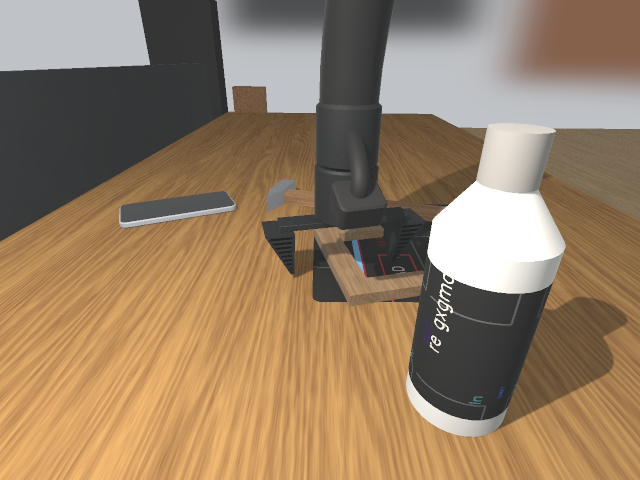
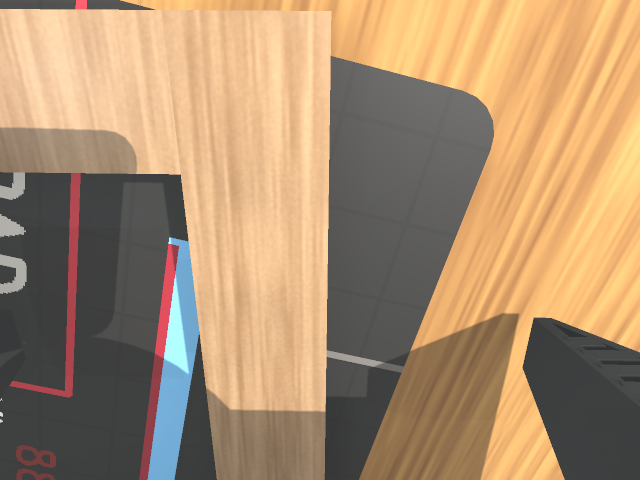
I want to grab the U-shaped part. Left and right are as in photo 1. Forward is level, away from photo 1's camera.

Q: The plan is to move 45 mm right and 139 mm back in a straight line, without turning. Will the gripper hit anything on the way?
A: Yes.
